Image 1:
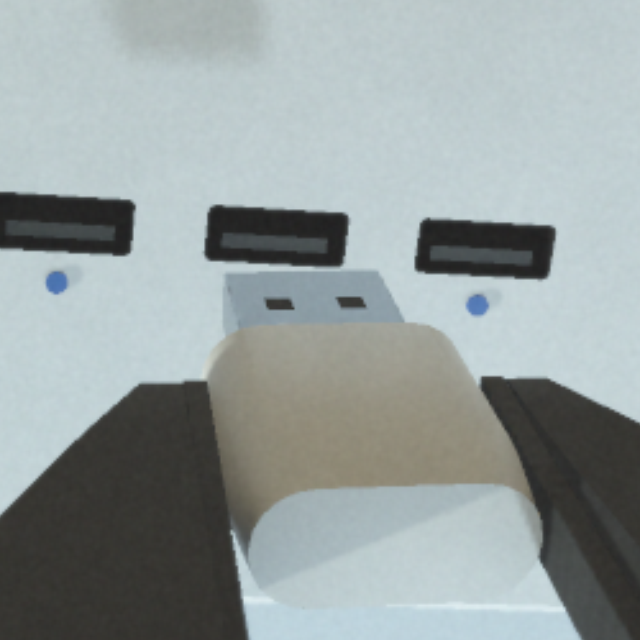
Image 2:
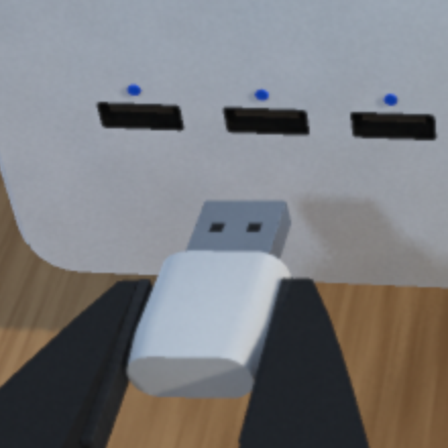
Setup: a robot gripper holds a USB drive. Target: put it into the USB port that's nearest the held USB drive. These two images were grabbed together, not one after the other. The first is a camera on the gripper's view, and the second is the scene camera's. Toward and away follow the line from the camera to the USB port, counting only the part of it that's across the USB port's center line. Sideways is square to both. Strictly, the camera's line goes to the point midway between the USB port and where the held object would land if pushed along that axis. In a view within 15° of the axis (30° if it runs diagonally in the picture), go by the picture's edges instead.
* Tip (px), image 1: (300,296)
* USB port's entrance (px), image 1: (276,236)
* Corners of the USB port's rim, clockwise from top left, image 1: (208,204), (350,213), (343,268), (203,260)
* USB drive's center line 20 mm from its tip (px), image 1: (355,438)
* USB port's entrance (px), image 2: (266,121)
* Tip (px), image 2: (248,211)
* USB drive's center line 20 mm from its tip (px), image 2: (212,314)
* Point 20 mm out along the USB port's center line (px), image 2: (237,216)
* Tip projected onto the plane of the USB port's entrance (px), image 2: (272,129)
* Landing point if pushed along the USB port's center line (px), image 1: (269,219)

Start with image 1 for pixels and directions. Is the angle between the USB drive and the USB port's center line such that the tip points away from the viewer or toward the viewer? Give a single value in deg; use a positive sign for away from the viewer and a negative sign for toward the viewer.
-2.9

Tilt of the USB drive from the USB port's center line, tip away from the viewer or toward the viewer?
Toward

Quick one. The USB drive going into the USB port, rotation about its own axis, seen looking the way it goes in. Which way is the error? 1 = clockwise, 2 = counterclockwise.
2

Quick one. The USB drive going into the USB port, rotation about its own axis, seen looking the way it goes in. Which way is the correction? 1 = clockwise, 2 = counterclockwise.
1

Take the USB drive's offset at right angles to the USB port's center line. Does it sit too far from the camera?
No.

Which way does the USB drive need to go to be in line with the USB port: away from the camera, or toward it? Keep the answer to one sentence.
It needs to go away from the camera.
